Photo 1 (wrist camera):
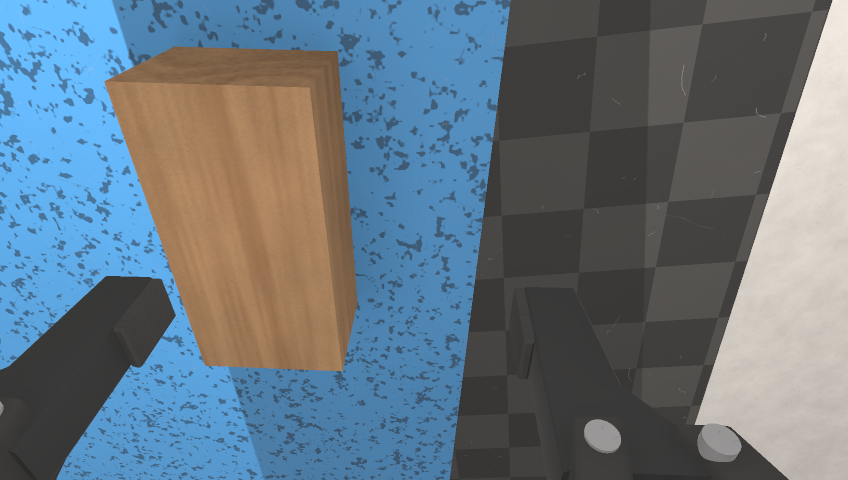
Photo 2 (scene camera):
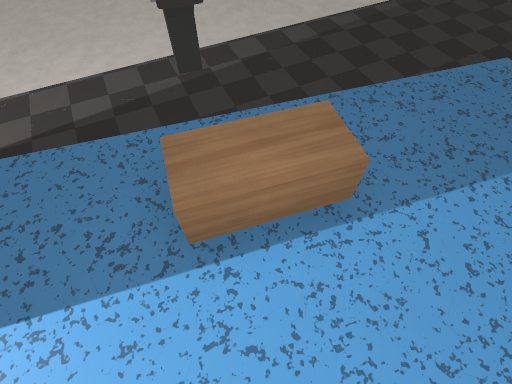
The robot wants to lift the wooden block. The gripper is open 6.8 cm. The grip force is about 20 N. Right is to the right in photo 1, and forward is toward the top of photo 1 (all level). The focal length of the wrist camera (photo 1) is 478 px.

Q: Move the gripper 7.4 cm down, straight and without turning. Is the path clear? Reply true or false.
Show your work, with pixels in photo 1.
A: Path of the gripper's tip: (339, 301) to (380, 149)
Height above the table: 9.9 cm to 2.4 cm
After 5.8 cm, a finger hits the wooden block at (258, 182).
Answer: false

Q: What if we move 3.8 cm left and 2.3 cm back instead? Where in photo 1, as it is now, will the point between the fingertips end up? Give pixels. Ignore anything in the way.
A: (183, 372)

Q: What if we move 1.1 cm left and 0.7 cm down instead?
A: (292, 276)

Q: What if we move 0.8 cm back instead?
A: (342, 328)

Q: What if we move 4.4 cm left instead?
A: (123, 296)
